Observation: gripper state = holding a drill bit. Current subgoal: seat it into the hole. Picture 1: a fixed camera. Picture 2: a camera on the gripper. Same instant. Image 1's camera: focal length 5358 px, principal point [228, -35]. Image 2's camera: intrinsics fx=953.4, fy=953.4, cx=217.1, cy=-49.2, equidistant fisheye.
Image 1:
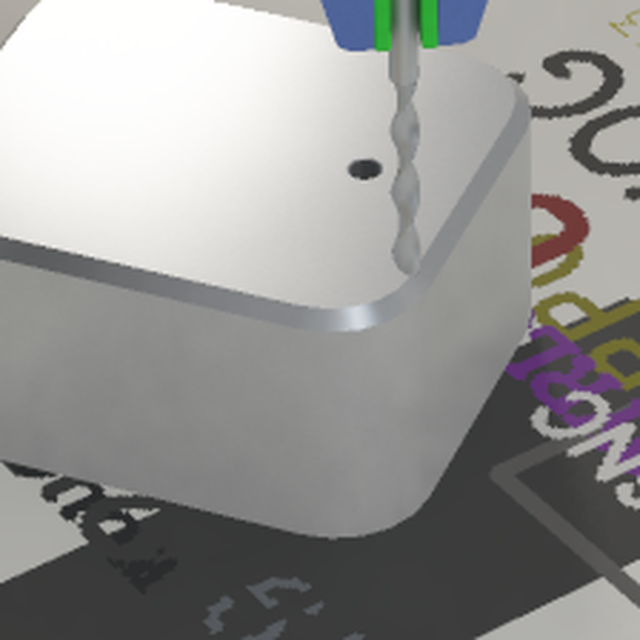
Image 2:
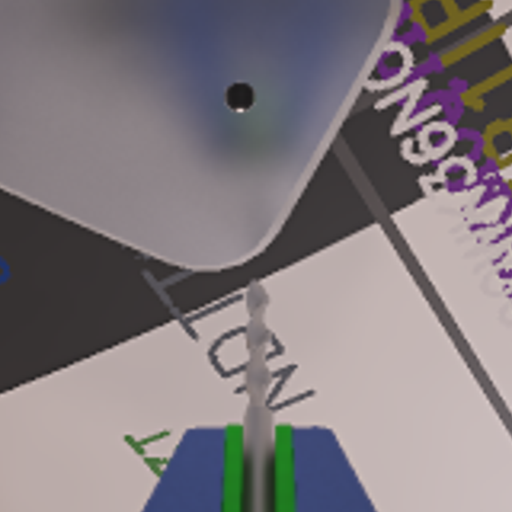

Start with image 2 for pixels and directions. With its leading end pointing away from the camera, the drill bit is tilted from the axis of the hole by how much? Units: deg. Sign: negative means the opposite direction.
0
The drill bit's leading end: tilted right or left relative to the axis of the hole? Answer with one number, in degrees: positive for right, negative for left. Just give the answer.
0
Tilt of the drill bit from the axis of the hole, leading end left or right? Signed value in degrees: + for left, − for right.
0
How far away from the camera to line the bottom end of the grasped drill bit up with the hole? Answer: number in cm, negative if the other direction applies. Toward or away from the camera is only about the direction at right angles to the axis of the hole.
-2.72
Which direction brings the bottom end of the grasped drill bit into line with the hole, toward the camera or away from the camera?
Toward
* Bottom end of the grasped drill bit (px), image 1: [406, 268]
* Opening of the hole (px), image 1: [365, 168]
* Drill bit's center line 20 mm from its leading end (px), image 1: [404, 129]
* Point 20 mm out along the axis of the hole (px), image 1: [362, 33]
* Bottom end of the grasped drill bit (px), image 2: [258, 288]
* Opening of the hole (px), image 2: [239, 97]
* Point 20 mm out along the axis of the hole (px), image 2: [237, 164]
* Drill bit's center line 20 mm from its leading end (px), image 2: [258, 377]
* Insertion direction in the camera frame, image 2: [0.04, -0.24, 0.97]
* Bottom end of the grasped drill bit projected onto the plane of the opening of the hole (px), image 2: [258, 268]
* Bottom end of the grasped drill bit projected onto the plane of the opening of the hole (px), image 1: [407, 305]
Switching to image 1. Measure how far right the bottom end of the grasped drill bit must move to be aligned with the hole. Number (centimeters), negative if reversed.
-0.47
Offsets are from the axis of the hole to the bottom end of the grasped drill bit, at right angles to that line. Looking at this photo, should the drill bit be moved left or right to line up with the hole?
It should be moved left.
